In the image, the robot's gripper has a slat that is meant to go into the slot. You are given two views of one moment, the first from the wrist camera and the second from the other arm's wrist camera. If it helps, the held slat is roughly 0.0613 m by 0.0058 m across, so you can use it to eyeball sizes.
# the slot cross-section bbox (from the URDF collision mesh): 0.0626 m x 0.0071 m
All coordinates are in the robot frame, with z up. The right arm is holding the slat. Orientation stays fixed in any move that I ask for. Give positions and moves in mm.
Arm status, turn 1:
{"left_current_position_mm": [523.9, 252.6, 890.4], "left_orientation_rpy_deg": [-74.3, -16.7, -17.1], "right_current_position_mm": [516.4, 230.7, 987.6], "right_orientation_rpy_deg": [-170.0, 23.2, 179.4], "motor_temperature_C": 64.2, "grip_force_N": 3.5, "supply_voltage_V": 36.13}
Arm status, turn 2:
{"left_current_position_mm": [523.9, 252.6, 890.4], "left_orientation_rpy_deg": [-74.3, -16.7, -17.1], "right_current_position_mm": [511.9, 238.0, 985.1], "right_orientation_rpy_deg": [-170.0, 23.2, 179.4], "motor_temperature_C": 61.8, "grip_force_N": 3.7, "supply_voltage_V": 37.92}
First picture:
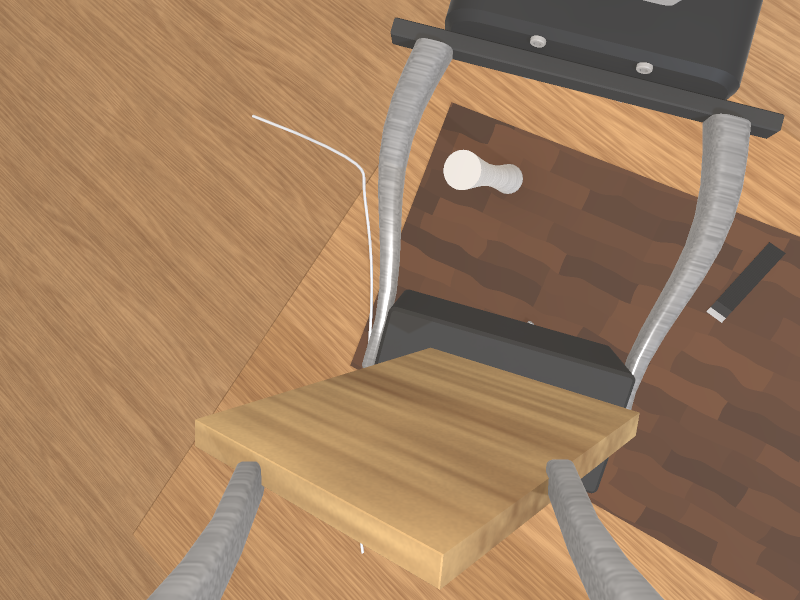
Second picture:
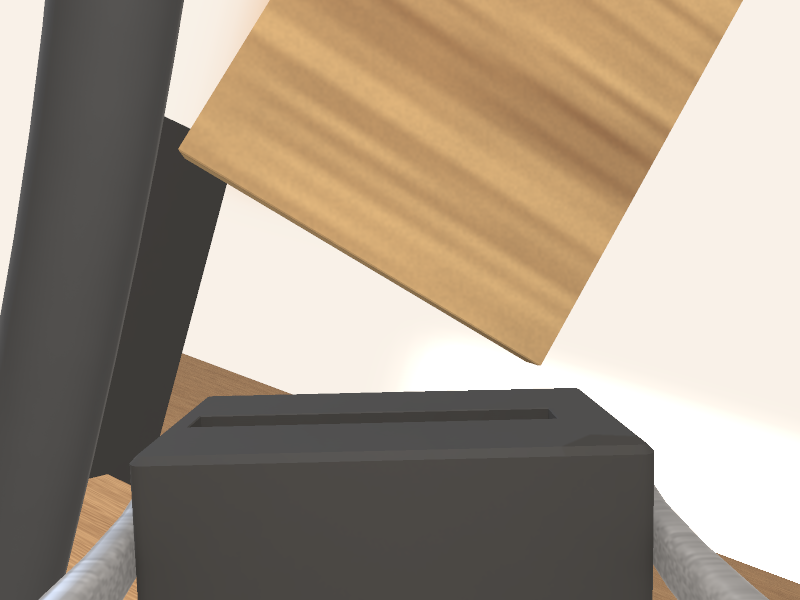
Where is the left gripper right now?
[523.9, 252.6, 890.4]

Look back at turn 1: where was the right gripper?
[516.4, 230.7, 987.6]

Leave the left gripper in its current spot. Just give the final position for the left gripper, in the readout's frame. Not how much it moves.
[523.9, 252.6, 890.4]
